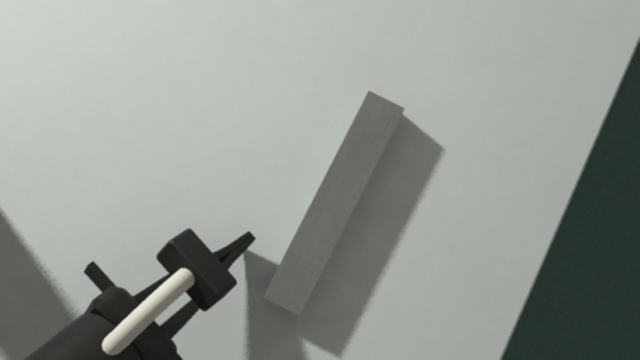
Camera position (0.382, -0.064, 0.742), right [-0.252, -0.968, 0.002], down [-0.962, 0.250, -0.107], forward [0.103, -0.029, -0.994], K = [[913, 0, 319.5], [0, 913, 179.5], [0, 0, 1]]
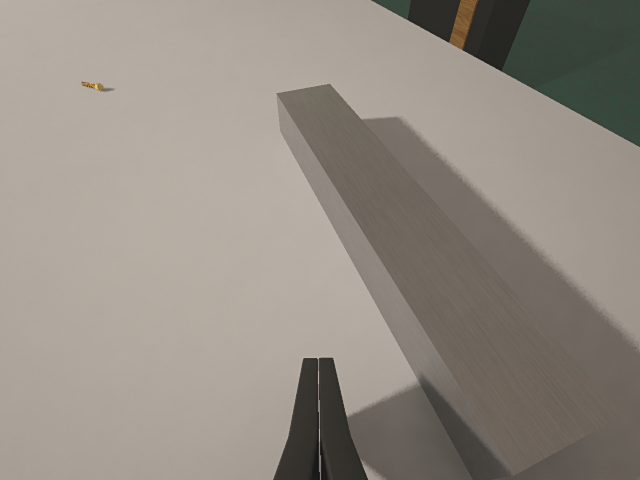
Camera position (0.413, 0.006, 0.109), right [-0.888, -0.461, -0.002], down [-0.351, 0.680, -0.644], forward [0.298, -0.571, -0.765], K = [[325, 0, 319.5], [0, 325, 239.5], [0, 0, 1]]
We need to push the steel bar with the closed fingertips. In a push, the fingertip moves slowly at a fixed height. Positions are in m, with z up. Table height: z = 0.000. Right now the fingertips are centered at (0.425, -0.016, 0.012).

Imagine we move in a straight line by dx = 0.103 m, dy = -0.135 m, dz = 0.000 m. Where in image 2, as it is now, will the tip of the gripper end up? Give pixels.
(271, 101)

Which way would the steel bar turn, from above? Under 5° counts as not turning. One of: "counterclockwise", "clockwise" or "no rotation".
no rotation

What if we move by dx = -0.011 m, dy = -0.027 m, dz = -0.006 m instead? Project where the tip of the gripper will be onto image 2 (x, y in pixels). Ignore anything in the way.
(386, 336)

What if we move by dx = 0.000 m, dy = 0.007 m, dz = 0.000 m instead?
(307, 419)

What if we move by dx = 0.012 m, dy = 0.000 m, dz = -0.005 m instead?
(283, 378)

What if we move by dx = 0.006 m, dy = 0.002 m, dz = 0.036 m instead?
(287, 338)

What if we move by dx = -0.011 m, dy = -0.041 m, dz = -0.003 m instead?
(401, 300)
